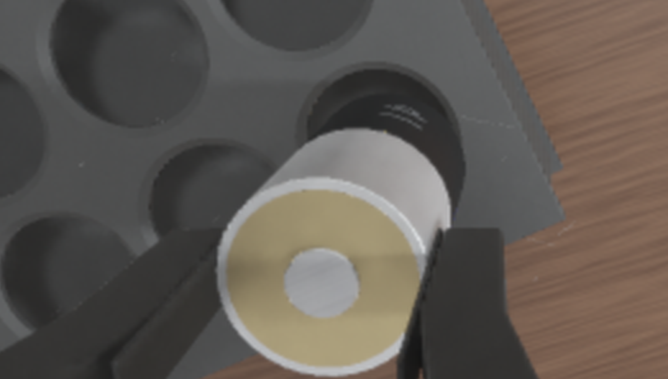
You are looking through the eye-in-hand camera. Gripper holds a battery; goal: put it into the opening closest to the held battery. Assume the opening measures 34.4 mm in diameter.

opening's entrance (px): [378, 143]
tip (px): [390, 166]
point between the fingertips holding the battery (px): [338, 254]
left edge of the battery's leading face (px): [314, 166]
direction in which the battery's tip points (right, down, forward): [-0.01, -0.27, 0.96]
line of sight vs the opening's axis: 19°
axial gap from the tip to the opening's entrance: 12 mm
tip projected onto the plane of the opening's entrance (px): [398, 152]

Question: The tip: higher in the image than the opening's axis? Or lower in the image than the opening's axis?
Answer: lower

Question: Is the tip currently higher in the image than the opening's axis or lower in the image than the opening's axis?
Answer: lower
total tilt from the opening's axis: 0°
